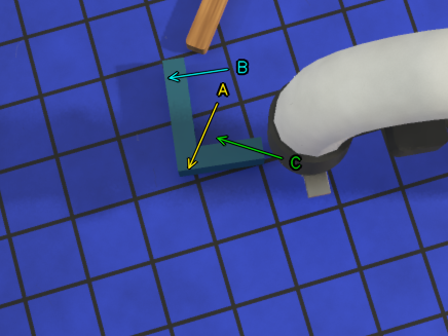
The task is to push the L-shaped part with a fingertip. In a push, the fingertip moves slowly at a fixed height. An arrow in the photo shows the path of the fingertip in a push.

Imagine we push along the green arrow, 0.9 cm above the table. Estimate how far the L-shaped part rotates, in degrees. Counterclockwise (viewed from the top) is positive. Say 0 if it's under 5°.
0
